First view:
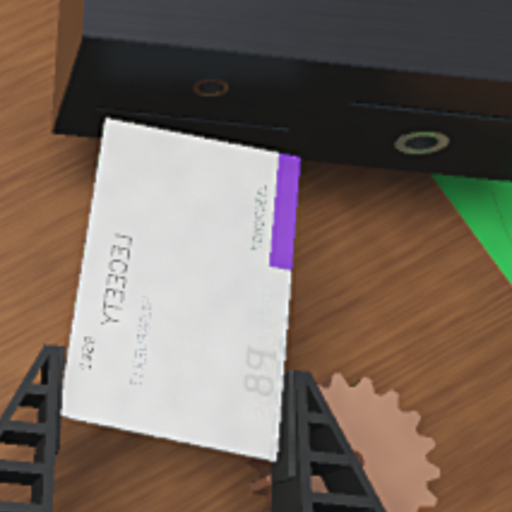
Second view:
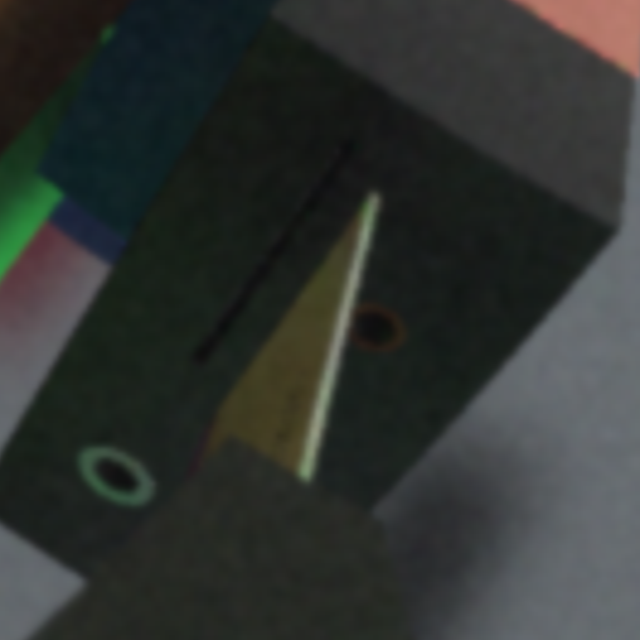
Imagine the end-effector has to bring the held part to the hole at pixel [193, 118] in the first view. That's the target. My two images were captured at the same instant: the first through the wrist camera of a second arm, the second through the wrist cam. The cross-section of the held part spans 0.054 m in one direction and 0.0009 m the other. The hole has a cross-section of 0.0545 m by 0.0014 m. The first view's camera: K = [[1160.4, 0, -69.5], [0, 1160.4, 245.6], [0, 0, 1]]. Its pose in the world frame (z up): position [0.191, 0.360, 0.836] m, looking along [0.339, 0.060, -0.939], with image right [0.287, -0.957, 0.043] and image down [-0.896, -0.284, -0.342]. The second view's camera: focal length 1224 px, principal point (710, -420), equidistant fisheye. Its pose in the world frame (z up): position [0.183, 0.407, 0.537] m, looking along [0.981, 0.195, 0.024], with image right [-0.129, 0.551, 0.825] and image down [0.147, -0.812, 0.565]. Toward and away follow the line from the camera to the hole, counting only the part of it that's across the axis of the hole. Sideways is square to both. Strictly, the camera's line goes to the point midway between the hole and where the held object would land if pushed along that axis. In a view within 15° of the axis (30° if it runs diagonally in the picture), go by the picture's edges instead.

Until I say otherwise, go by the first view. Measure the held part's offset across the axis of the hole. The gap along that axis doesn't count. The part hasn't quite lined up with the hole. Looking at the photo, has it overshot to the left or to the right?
It has overshot to the right.
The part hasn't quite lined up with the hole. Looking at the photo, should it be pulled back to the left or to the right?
It should be pulled back to the left.
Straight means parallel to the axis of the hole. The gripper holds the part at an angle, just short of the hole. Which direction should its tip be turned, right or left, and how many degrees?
Left, 5 degrees
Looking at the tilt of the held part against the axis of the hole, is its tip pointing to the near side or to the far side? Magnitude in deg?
5° to the far side
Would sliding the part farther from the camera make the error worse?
No
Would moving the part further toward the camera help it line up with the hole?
No
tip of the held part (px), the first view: (202, 138)
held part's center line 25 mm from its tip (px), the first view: (192, 218)
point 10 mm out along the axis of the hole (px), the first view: (192, 150)
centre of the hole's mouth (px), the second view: (267, 262)
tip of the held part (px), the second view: (284, 323)
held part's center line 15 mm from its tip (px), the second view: (265, 380)
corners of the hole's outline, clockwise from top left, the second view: (344, 144), (353, 149), (202, 362), (194, 357)
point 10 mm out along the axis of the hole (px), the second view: (246, 297)
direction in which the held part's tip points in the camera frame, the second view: [-0.14, 0.03, 0.99]
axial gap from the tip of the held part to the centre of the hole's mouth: 0.92 cm
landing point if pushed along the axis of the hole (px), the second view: (301, 290)
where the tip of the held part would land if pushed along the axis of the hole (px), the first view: (202, 108)
